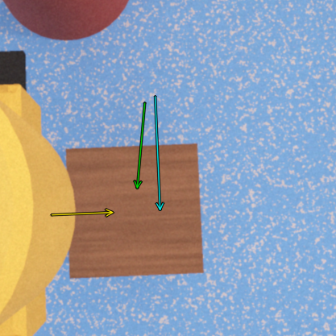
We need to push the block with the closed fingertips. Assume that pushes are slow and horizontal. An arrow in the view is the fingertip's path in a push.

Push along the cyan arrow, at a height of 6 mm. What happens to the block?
It slides, and turns clockwise by about 25° (seen from above).
